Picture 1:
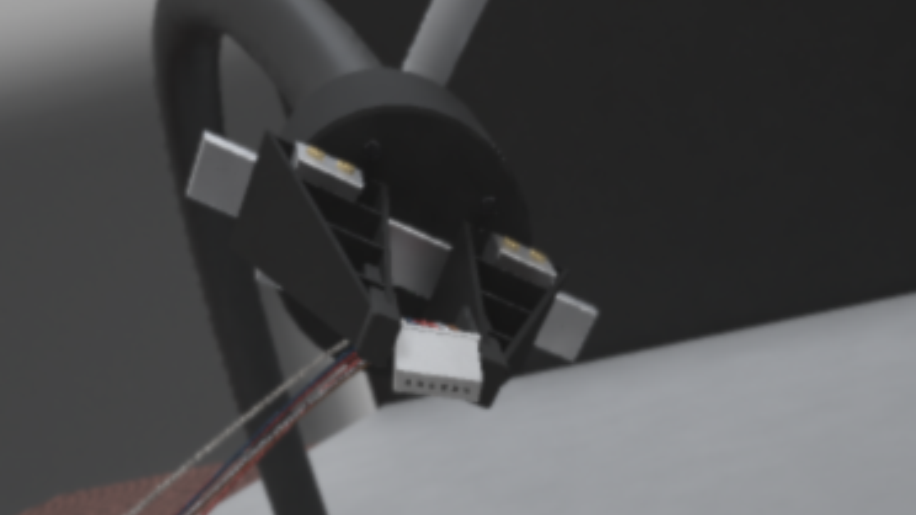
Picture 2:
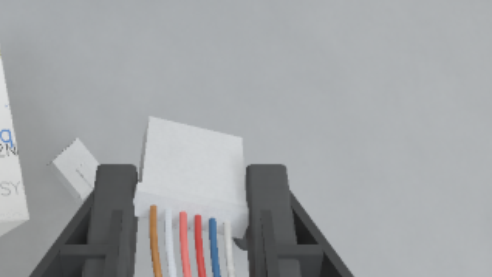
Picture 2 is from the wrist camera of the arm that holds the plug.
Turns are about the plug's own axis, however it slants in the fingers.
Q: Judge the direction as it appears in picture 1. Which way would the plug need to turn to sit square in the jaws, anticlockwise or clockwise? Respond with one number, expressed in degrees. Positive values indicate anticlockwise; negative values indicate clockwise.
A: -15
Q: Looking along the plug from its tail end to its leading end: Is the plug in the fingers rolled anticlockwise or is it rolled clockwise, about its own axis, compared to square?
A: Clockwise
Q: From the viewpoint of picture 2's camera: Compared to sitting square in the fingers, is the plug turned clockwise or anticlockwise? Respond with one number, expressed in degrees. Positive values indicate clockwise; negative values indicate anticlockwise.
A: +15
